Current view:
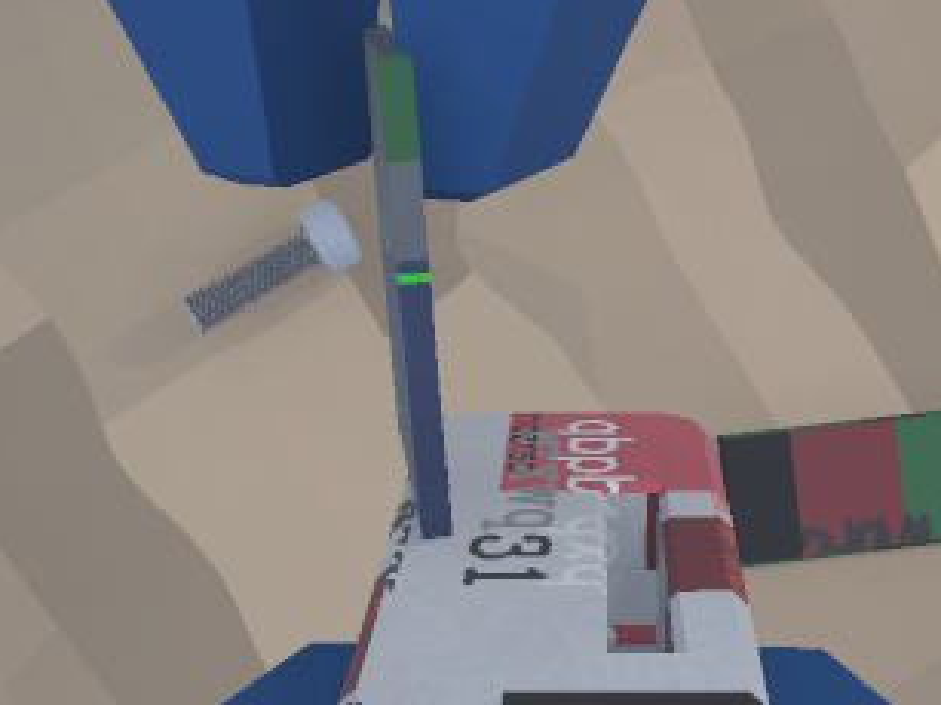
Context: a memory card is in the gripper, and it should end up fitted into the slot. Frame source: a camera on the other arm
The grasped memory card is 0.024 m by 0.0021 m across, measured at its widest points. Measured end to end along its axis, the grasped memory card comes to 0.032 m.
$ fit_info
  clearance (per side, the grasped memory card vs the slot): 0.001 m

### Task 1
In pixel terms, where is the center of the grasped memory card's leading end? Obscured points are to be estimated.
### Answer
[423, 478]

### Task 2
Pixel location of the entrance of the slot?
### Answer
[636, 557]

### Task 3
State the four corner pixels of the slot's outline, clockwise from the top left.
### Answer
[604, 485], [658, 485], [675, 647], [607, 647]

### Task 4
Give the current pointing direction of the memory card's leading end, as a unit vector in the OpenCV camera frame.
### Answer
[0.05, 0.93, 0.35]

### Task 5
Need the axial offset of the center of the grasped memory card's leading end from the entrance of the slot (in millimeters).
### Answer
0.3 mm

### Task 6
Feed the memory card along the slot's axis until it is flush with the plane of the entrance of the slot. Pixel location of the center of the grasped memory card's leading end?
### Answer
[423, 482]

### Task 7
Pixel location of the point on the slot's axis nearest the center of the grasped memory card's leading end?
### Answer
[636, 552]

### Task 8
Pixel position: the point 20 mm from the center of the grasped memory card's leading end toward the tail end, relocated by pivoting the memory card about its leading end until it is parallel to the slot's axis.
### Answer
[411, 214]

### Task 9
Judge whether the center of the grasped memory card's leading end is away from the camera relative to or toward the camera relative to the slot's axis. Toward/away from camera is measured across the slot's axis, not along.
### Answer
Away

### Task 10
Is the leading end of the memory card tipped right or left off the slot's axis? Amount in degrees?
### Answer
Right, 3 degrees

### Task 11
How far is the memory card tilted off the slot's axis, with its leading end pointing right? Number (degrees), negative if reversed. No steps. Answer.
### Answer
3

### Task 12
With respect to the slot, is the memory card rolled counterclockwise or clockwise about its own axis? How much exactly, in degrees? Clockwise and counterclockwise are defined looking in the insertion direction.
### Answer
Counterclockwise, 10 degrees

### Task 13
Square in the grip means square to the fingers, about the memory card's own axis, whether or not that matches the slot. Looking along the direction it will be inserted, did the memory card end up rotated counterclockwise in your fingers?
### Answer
Yes

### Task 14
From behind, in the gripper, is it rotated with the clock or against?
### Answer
against
